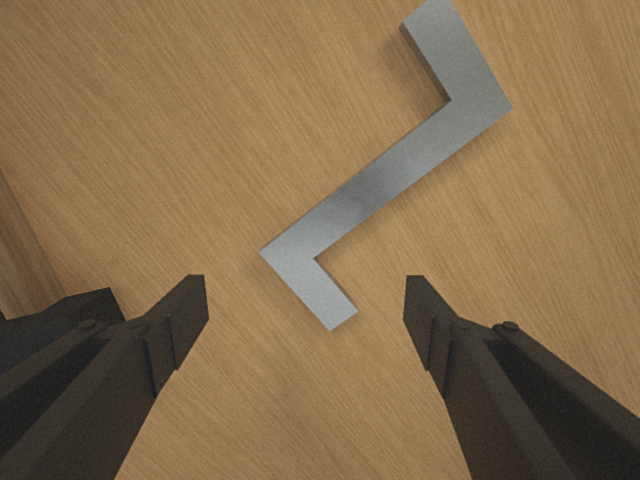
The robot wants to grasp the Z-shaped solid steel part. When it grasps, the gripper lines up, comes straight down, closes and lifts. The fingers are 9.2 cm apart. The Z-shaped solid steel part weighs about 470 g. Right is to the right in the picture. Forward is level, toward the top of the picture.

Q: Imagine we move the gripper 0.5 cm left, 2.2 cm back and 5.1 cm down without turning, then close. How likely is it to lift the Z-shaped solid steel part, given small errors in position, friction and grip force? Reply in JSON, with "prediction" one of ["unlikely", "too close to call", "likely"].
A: {"prediction": "too close to call"}
